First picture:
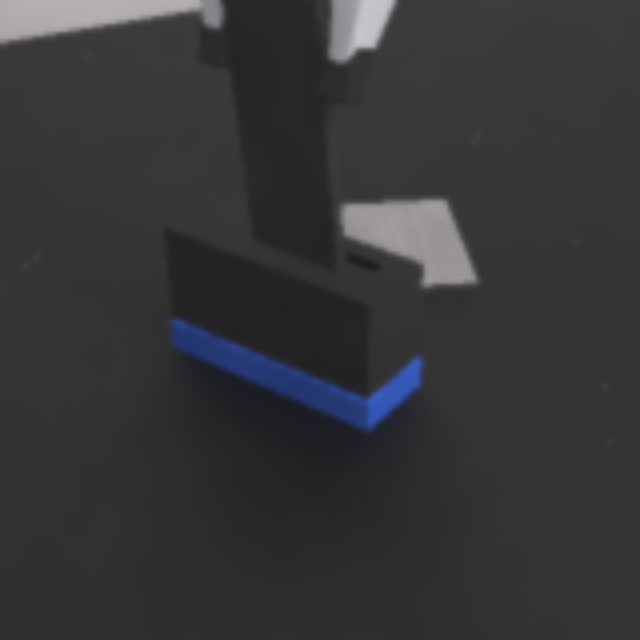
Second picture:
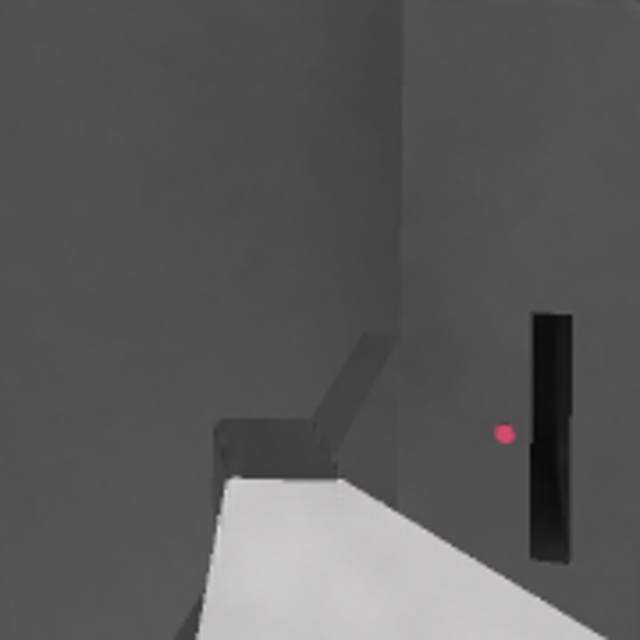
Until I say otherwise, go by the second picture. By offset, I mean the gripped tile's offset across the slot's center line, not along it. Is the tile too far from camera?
Yes
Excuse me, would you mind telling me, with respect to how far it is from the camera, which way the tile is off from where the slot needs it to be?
Too far from the camera
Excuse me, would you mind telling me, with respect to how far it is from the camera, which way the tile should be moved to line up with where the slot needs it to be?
Nearer the camera
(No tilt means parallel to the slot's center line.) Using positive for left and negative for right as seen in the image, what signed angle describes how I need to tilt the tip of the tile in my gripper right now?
7.0°
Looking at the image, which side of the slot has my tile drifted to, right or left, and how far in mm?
Left, 18.4 mm
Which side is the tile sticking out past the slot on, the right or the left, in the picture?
left
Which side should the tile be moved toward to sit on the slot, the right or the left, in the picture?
right
